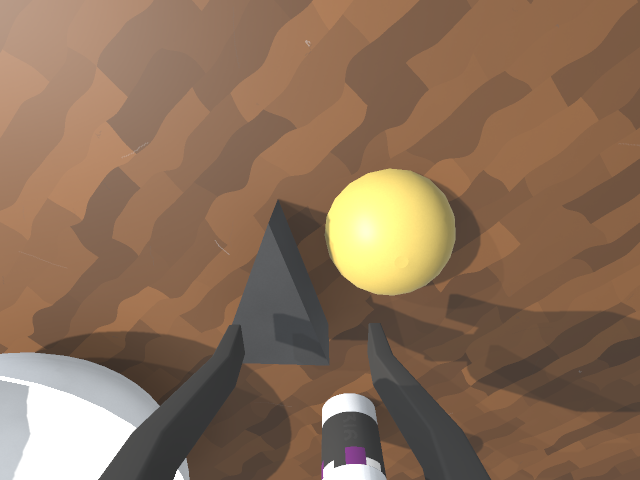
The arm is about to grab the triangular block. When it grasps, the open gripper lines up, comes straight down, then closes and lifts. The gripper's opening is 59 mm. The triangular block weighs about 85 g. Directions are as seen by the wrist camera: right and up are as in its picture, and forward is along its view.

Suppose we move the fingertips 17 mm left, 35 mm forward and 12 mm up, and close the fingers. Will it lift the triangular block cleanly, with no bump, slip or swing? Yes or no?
Yes

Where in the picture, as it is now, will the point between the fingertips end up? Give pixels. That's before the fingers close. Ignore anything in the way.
[278, 299]
